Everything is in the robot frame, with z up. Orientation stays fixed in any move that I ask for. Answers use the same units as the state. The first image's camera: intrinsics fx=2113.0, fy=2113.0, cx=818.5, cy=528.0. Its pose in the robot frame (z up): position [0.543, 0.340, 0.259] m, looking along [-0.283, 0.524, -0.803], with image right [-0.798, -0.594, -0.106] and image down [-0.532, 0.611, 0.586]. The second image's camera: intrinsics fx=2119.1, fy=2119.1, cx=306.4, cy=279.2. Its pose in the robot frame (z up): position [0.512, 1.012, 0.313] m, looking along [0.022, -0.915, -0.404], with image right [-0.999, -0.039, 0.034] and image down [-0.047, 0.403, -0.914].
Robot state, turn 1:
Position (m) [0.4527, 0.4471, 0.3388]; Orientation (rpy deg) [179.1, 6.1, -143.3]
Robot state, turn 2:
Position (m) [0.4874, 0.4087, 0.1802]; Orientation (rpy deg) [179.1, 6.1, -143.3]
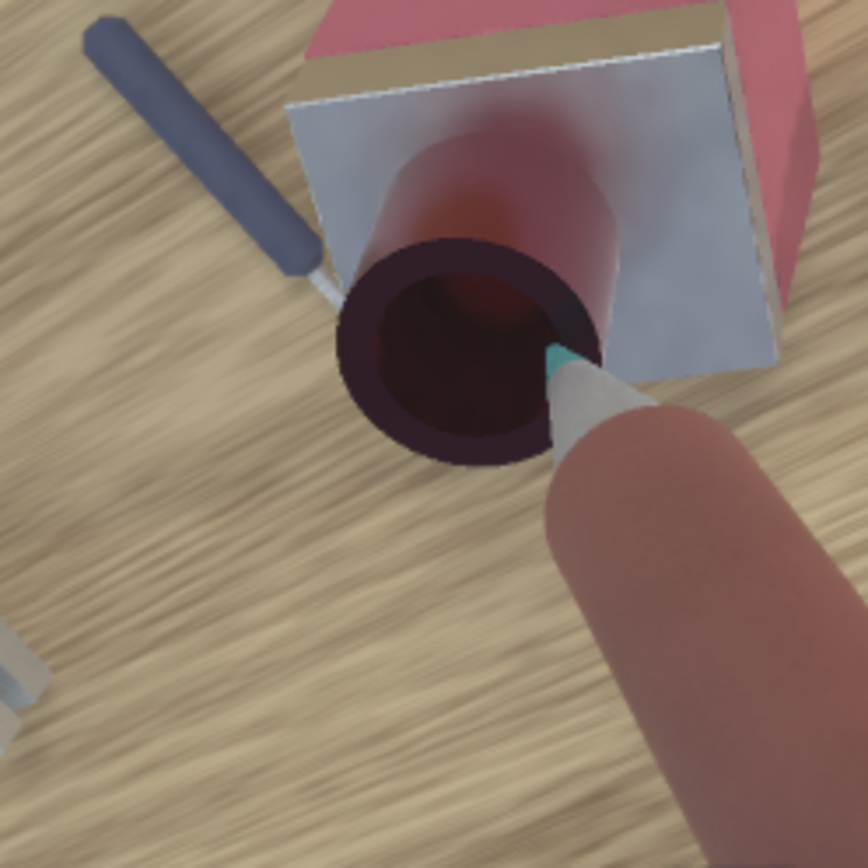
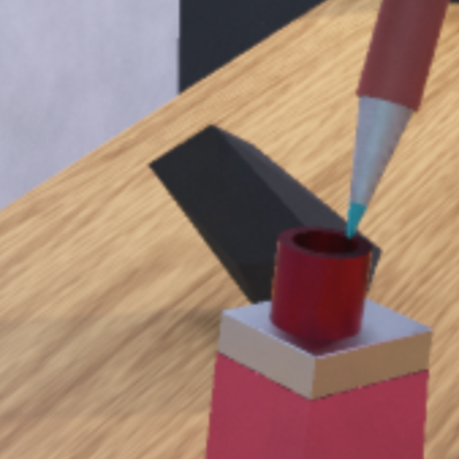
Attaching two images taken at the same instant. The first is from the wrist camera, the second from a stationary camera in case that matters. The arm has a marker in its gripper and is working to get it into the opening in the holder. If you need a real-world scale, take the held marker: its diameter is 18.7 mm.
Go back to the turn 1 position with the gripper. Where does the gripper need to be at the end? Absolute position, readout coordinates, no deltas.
[0.4527, 0.4471, 0.3388]

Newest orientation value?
[179.1, 6.1, -143.3]

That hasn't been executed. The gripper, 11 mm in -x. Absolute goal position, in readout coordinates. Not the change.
[0.4764, 0.4087, 0.1802]
